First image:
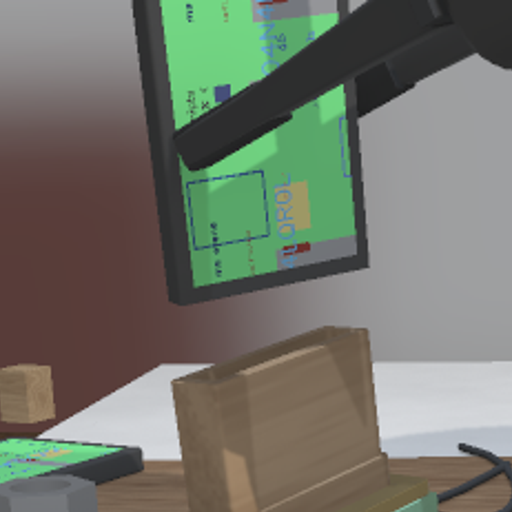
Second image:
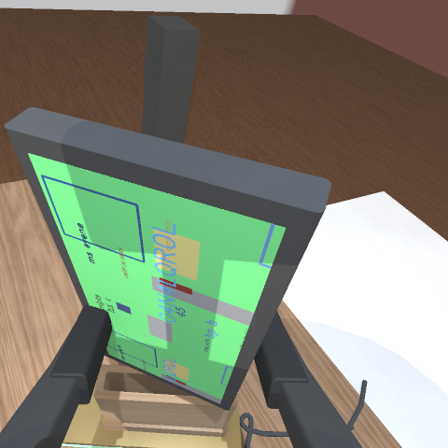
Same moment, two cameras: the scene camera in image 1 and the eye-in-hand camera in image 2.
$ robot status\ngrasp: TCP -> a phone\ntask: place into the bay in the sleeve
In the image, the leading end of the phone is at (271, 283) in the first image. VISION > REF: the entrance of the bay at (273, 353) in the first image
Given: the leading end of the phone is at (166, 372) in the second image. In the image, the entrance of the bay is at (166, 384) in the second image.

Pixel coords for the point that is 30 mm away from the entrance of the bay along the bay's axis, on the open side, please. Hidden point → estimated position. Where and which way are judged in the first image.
(262, 258)

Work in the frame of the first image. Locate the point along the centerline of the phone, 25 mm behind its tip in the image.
(263, 203)

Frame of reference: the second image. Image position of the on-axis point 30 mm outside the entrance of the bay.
(166, 360)

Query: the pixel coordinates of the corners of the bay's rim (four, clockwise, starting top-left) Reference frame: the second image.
(106, 371), (228, 379), (229, 398), (102, 390)

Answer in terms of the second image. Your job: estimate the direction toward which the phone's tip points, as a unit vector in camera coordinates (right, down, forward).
[0.01, 0.60, 0.80]

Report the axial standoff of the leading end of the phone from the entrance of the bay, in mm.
22.2

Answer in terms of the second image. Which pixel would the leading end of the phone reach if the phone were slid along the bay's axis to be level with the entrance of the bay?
(166, 389)

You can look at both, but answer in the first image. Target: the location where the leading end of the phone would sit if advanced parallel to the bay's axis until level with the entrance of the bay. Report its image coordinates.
(280, 353)

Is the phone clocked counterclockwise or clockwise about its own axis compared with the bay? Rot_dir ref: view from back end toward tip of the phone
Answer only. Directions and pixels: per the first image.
Clockwise

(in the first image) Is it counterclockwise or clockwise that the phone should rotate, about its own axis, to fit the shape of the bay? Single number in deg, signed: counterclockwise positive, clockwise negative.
+21

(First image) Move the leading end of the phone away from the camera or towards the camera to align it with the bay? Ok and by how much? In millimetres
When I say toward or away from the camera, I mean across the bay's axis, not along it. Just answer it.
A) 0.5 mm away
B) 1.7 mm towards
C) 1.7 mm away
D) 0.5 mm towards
C

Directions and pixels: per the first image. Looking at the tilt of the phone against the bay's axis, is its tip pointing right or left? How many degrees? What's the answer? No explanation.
1° left

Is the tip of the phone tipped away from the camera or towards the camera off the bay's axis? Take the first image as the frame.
Away

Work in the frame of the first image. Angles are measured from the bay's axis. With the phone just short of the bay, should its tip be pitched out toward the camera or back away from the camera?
Out toward the camera

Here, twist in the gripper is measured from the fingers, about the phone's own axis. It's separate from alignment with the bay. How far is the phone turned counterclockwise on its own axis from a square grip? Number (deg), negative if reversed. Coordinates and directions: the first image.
-23

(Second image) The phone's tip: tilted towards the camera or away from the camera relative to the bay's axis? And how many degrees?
3° away

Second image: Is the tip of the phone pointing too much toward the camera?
No
